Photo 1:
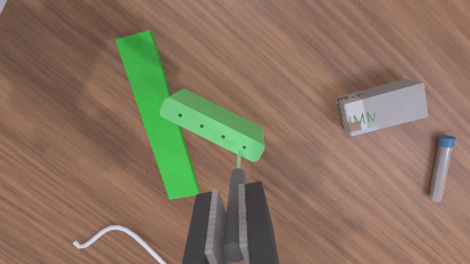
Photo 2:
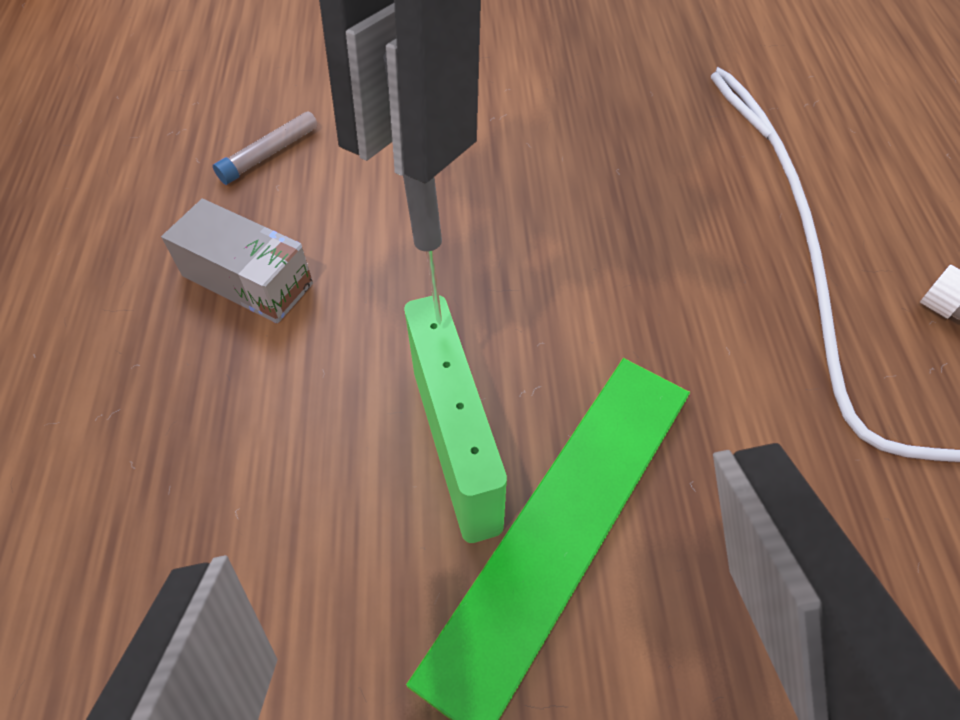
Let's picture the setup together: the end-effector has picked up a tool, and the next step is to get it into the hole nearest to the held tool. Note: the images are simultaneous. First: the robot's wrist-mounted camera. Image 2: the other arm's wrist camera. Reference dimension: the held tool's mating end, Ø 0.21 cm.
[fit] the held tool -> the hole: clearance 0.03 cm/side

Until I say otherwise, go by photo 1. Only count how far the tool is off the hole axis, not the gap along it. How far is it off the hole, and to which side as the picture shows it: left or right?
3 mm to the left

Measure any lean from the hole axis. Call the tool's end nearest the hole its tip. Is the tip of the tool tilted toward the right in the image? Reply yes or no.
no

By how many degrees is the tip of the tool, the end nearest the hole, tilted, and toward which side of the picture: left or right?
3° to the left

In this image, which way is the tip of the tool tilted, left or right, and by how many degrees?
Left, 3 degrees
